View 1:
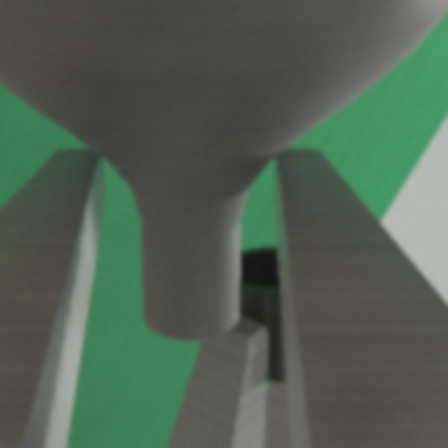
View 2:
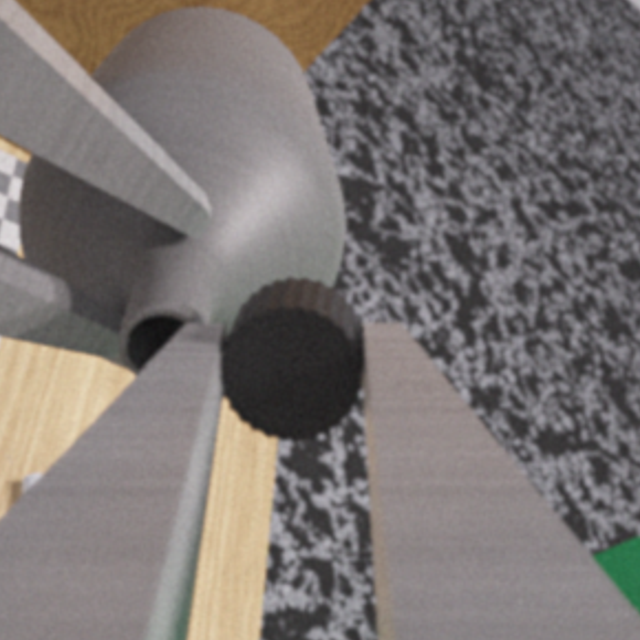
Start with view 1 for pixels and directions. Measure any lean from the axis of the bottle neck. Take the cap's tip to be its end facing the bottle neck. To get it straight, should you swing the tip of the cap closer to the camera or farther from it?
closer

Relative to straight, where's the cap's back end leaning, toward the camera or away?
It's leaning toward the camera.

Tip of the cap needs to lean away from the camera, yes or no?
No

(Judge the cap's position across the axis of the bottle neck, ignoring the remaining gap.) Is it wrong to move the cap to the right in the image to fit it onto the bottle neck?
Yes

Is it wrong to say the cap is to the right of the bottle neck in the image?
No

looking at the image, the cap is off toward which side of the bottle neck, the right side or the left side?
the right side

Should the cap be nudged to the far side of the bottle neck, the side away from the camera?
No
